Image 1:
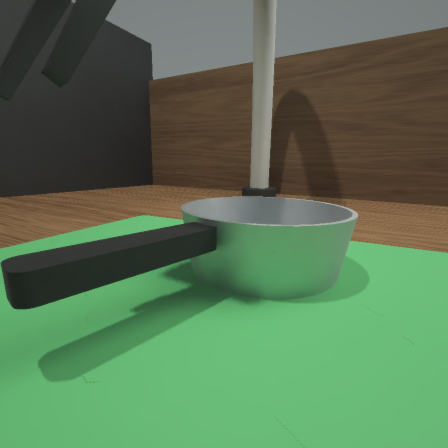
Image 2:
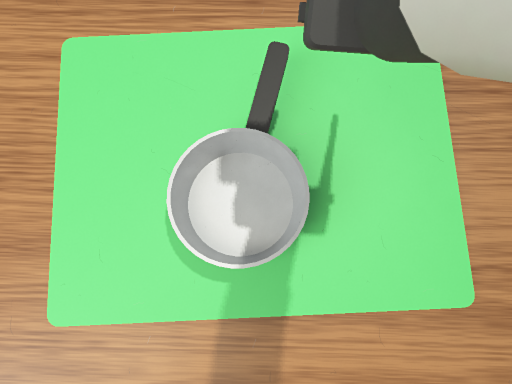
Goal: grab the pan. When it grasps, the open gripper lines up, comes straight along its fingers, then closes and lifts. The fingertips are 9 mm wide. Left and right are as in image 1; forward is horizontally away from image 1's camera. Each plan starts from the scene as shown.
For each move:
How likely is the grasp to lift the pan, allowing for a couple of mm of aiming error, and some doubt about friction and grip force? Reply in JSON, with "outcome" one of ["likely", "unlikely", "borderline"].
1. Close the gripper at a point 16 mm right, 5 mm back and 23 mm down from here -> {"outcome": "unlikely"}
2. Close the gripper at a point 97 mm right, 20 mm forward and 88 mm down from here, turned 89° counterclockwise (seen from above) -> {"outcome": "unlikely"}
